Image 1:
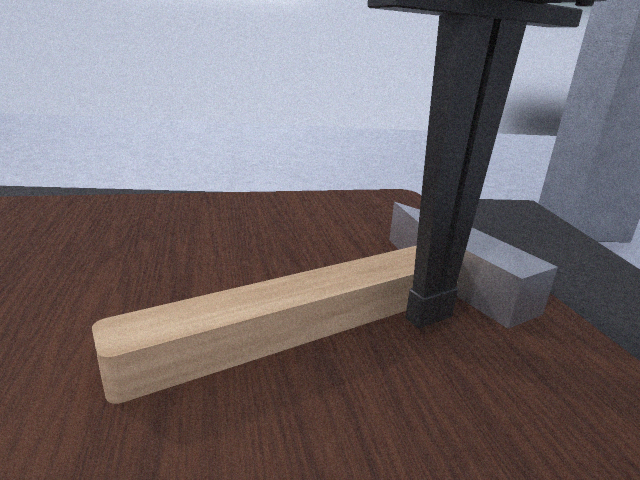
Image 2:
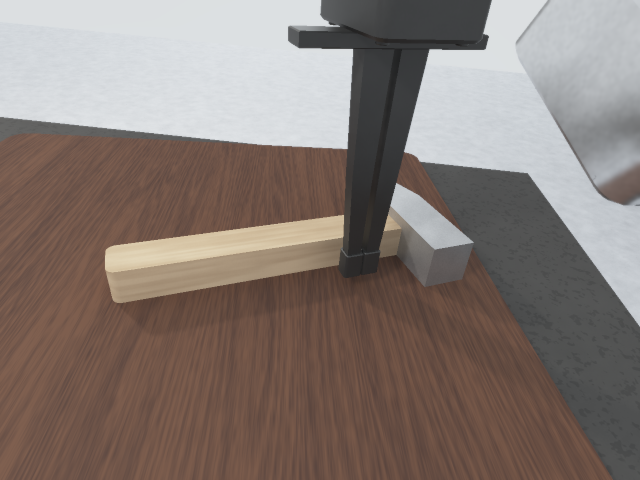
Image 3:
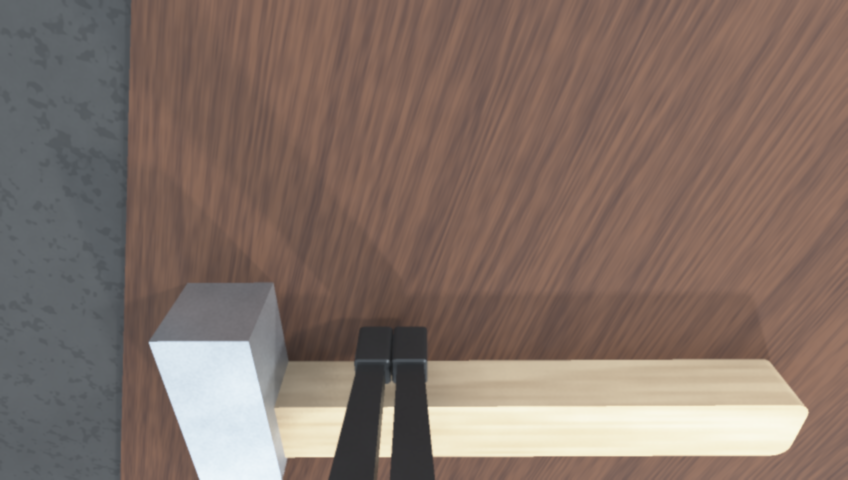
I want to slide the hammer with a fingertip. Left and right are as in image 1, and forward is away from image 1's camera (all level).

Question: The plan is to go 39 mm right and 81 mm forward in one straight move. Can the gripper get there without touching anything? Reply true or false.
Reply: false
